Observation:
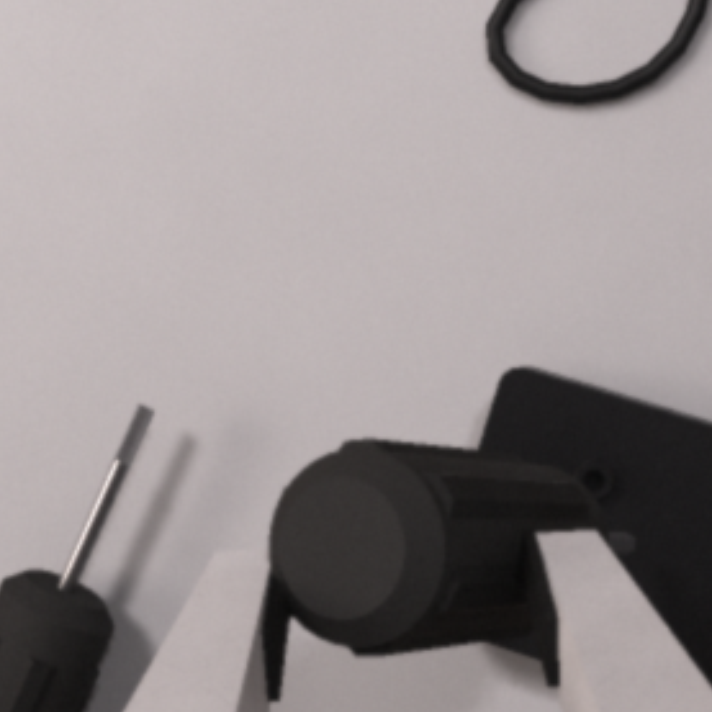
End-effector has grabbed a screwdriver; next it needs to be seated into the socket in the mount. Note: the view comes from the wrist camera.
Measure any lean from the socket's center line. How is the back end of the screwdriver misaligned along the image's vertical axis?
Tilted up

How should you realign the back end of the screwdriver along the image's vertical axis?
Tilt it down

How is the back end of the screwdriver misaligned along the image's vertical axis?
Tilted up

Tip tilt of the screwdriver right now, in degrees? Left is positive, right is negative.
-17°

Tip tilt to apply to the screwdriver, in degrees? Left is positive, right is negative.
+17°

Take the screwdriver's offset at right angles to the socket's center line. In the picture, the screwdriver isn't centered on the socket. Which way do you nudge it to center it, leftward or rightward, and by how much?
Leftward, 5 mm

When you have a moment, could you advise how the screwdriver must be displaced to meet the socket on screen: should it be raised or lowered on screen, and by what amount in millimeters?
Raised, 8 mm

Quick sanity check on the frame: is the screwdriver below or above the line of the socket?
Below
